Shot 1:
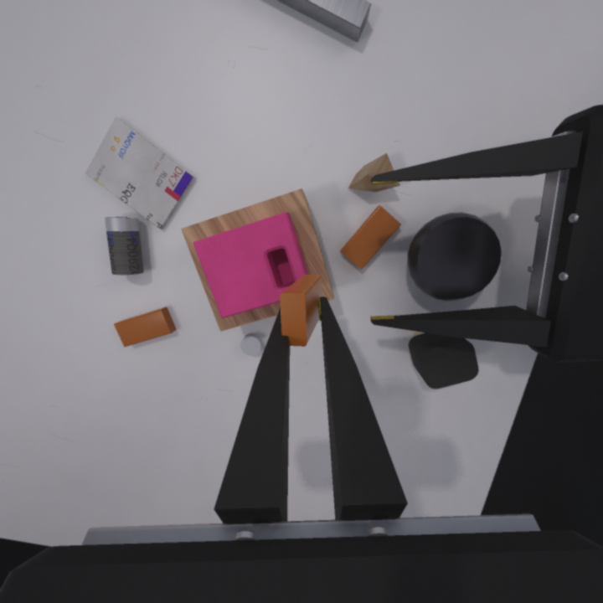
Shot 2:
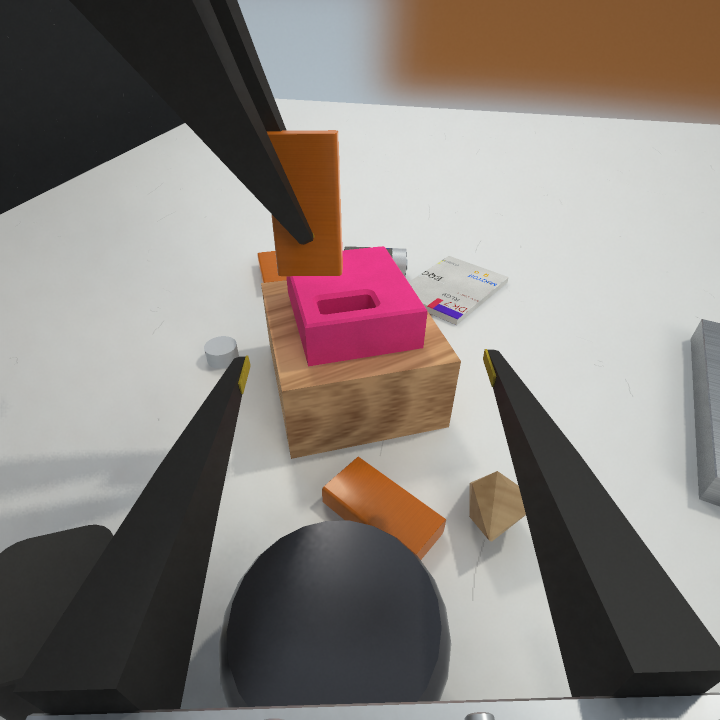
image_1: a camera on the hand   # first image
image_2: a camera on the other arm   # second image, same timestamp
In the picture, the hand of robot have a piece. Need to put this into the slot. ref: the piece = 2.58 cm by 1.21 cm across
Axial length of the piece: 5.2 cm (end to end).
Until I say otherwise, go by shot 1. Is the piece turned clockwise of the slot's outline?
Yes.
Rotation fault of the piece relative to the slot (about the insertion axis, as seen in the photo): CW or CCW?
CW
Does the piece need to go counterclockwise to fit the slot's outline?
Yes
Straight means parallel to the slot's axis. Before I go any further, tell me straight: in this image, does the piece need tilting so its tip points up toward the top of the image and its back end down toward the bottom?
No
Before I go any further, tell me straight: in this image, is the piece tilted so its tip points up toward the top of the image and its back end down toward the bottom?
Yes
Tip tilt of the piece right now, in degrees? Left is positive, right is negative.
-8.4°
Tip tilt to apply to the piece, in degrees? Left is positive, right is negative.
+8.4°
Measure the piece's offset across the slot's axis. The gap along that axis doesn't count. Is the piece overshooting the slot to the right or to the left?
right
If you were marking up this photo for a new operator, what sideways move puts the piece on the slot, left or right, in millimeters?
Left, 23.5 mm
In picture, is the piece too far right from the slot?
Yes
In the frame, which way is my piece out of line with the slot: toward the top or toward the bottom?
bottom
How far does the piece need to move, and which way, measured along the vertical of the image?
12.6 mm toward the top
